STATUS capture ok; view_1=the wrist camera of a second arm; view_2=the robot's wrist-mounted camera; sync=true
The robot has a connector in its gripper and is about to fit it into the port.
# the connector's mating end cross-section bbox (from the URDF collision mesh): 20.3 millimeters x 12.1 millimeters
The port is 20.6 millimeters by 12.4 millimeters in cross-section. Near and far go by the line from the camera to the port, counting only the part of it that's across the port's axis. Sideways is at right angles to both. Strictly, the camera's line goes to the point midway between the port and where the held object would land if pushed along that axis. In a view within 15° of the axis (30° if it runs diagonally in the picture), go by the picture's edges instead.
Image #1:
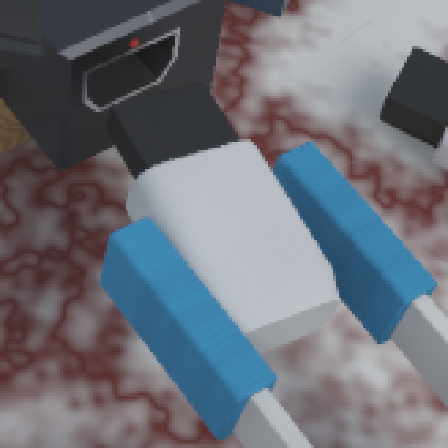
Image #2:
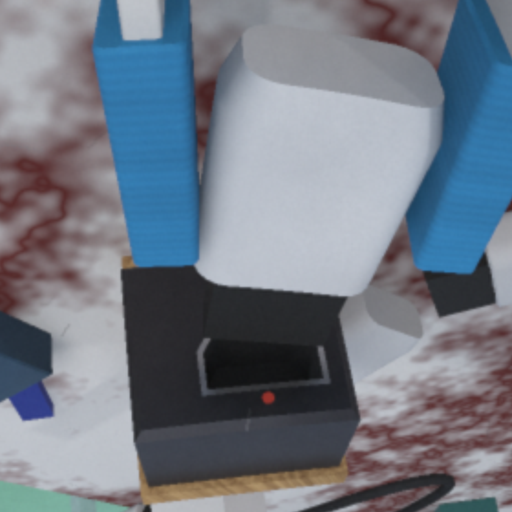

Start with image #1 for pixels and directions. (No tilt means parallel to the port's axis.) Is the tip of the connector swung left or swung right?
It's swung right.
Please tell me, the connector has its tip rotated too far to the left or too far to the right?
Too far to the right.
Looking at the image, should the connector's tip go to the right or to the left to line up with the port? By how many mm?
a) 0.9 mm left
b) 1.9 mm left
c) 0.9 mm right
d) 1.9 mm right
d
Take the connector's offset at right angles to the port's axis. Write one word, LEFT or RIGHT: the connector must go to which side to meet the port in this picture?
RIGHT
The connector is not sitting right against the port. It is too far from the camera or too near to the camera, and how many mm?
Too far from the camera, by 2.9 mm.
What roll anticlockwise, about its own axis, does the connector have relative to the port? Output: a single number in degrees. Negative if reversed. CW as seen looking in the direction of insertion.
-6
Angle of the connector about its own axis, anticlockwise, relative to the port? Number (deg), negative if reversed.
-6
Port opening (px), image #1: (131, 73)
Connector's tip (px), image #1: (151, 111)
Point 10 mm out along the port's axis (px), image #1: (160, 106)
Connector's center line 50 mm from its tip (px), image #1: (275, 320)
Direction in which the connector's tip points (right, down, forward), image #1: [-0.42, -0.82, 0.39]
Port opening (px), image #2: (261, 353)
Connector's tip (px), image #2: (262, 313)
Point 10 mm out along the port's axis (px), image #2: (264, 324)
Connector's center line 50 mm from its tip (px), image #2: (339, 79)
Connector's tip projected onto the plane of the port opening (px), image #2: (260, 336)
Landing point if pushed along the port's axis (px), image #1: (128, 85)
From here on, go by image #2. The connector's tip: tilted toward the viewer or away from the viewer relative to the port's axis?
Toward
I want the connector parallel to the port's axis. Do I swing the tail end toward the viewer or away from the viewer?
Toward
